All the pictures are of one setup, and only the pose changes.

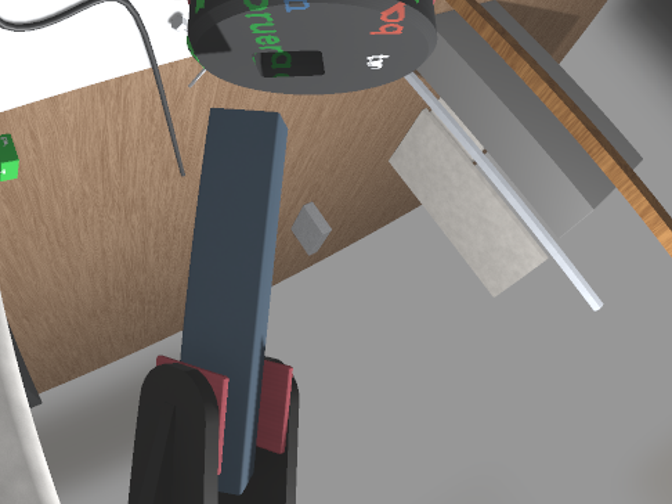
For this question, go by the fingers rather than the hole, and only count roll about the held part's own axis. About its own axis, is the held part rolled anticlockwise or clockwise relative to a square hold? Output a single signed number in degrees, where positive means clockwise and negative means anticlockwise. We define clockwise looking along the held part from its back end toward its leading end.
28.4

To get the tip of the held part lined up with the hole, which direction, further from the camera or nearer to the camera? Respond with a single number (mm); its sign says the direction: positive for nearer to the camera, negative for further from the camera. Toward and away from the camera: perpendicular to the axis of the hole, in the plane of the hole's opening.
-7

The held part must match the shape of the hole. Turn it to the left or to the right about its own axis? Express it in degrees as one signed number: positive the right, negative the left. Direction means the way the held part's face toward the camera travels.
0.5
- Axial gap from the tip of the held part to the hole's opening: 17 mm

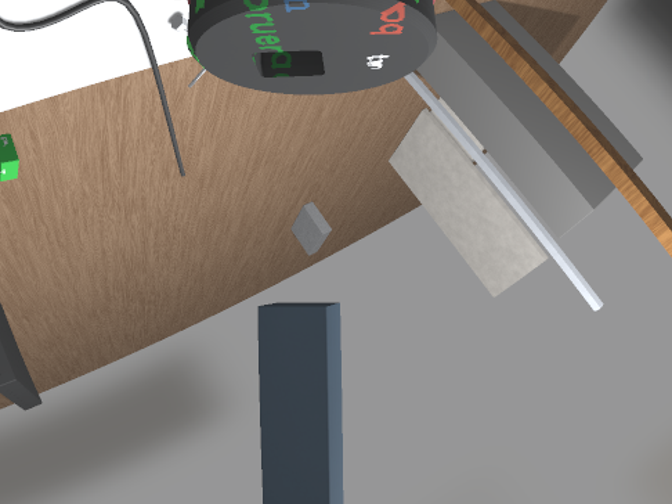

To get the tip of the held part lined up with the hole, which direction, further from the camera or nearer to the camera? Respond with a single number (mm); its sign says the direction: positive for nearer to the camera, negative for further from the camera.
-1

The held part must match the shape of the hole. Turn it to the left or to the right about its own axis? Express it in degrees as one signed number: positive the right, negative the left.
10.4
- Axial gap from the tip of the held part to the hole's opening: 60 mm
